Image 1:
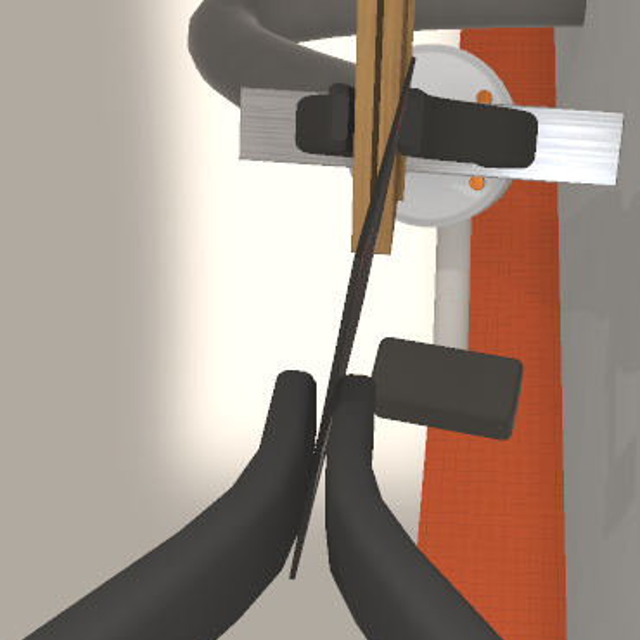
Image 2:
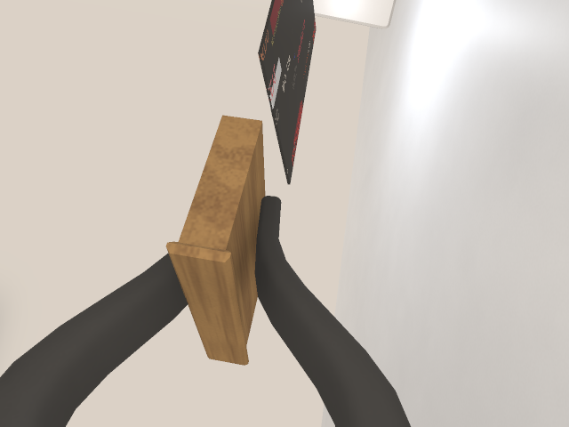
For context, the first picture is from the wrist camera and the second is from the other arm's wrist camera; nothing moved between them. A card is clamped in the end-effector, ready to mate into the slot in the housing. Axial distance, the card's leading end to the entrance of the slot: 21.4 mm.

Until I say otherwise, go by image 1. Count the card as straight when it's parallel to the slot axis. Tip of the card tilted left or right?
Right
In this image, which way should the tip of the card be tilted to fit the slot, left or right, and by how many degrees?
Left, 2 degrees
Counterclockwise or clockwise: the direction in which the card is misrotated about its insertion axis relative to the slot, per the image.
clockwise
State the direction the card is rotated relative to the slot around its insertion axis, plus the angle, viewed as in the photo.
clockwise, 9°
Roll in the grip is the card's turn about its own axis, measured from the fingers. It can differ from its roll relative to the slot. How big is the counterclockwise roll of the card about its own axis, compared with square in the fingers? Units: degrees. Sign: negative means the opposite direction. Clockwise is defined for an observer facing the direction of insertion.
-9
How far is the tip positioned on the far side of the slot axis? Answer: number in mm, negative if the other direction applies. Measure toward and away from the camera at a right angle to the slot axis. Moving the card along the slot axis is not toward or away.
+5
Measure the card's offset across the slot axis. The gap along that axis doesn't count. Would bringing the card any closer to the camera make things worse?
No
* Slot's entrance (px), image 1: (375, 124)
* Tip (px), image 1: (385, 188)
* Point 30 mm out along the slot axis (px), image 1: (365, 176)
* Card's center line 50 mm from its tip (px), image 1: (354, 307)
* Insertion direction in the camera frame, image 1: [0.04, -0.58, 0.81]
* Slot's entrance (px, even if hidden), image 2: (249, 195)
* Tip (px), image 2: (276, 128)
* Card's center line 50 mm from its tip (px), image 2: (297, 25)
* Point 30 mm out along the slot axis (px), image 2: (269, 120)
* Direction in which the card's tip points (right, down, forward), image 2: [-0.14, 0.82, -0.55]
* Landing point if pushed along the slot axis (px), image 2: (261, 185)
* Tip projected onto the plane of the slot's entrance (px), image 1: (391, 151)
